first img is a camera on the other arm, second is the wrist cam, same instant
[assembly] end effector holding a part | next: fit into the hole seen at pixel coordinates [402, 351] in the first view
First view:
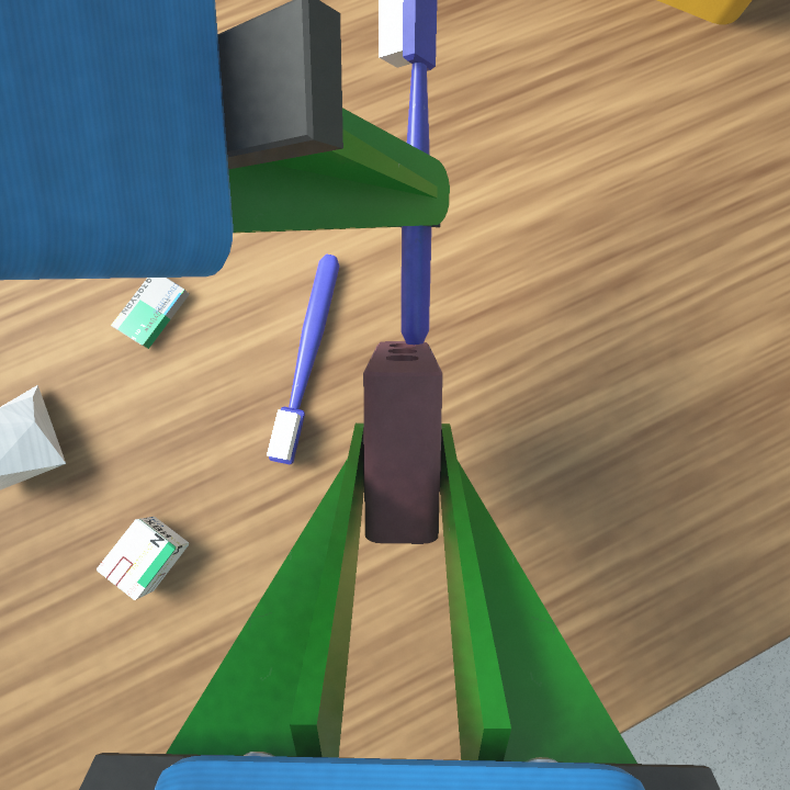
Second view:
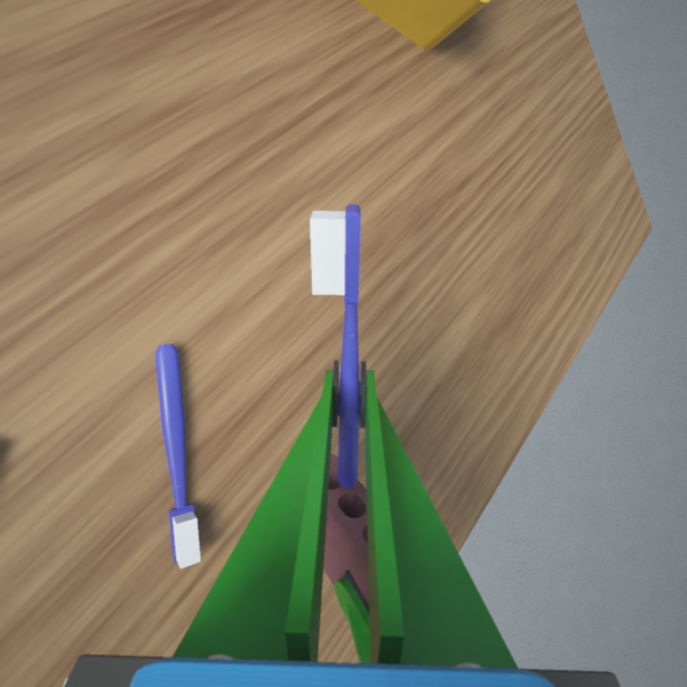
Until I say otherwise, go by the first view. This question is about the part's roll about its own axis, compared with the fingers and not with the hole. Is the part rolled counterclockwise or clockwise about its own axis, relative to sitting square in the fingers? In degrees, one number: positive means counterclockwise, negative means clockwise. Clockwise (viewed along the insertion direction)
0
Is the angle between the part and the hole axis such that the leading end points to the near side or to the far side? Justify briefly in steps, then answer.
Leading end at [414, 343]
50 mm back along its center line: [417, 177]
If it were straight, that would be at [417, 179]
The difference has a component of 2.0 px to the near side
At about 0.78 px/mm, that's 2.0 / 0.78 = 2.6 mm
Its back end leans asin(2.6 / 50) = 3° that way, so its leading end points to the far side
Final answer: far side
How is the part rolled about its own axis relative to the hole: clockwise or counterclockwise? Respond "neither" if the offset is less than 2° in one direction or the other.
clockwise
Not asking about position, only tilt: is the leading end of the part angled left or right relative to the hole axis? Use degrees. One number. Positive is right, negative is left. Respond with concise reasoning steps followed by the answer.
Leading end at [414, 343]
50 mm back along its center line: [417, 177]
If it were straight, that would be at [417, 179]
The difference has a component of 0.3 px right
At about 3.32 px/mm, that's 0.3 / 3.32 = 0.1 mm
Its back end leans asin(0.1 / 50) = 0° that way
Final answer: 0
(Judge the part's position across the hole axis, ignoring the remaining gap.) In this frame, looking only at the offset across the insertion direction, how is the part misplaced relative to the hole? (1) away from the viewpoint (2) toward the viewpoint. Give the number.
1
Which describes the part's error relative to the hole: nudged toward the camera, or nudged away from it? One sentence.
It's nudged away from the camera.
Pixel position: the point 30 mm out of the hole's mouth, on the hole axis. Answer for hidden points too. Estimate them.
[403, 250]
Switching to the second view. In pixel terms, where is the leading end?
[347, 482]
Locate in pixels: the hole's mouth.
[351, 505]
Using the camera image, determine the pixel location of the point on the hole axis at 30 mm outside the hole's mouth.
[350, 443]
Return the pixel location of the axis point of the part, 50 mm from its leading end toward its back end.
[349, 378]
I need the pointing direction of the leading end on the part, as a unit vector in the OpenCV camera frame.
[-0.01, 0.86, 0.51]
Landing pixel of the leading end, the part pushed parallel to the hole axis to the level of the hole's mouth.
[347, 485]
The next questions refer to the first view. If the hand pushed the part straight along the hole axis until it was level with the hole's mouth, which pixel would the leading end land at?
[414, 347]
